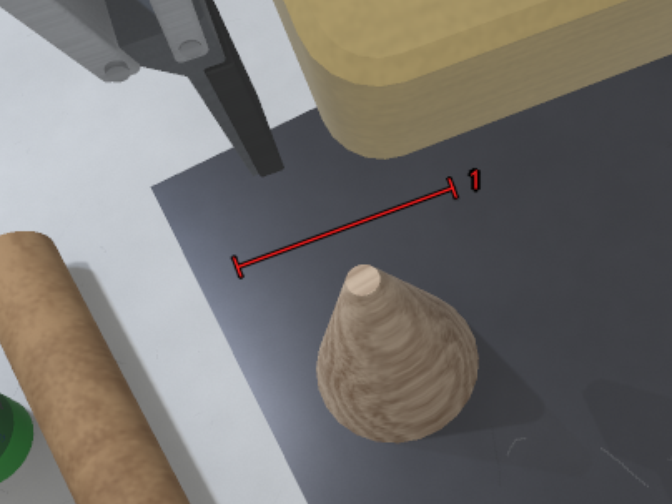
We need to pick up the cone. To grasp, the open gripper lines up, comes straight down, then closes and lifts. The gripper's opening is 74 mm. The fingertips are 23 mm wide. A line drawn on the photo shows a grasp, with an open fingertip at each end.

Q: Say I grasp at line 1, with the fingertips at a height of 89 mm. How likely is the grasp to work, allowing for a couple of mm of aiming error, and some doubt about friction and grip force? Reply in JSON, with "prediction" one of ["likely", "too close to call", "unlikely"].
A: {"prediction": "unlikely"}
